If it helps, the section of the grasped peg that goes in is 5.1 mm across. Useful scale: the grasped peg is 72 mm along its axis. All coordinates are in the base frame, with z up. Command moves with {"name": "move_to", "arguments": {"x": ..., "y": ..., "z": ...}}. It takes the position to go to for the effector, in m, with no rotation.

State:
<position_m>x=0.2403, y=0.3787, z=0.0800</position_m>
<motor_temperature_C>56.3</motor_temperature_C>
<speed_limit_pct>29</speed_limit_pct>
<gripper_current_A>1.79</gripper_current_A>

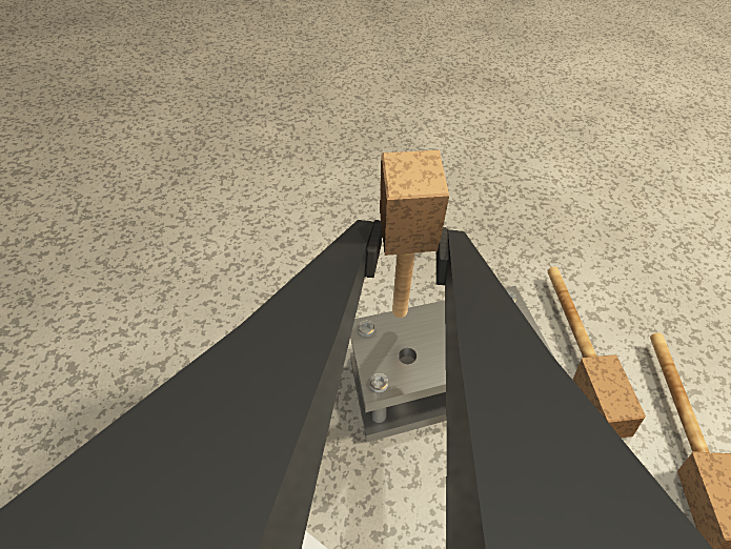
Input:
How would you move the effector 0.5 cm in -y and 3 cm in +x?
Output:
{"name": "move_to", "arguments": {"x": 0.2703, "y": 0.3737, "z": 0.0800}}
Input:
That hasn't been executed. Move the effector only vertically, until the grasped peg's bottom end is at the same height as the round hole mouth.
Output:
{"name": "move_to", "arguments": {"x": 0.2403, "y": 0.3787, "z": 0.0682}}
